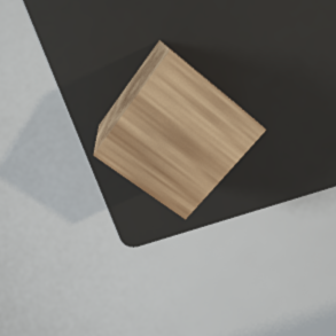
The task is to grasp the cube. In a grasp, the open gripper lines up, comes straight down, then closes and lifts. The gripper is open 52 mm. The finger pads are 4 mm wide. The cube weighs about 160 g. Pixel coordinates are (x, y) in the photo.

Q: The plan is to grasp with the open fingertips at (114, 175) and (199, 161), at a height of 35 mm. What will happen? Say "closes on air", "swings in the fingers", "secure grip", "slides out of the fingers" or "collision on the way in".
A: collision on the way in
